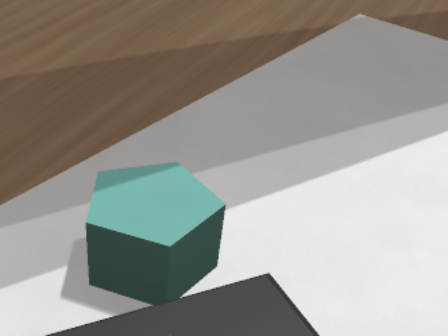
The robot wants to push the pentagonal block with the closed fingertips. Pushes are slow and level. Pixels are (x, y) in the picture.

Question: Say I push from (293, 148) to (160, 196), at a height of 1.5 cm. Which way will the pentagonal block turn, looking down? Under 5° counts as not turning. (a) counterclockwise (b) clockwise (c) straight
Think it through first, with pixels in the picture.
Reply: In the picture, it goes mostly left.
The center of mass is at (150, 231). Projected to the push's height, it's at (150, 225).
The push's line passes above the center of mass.
Pushing left, above the center of mass, turns it counterclockwise.
Answer: a
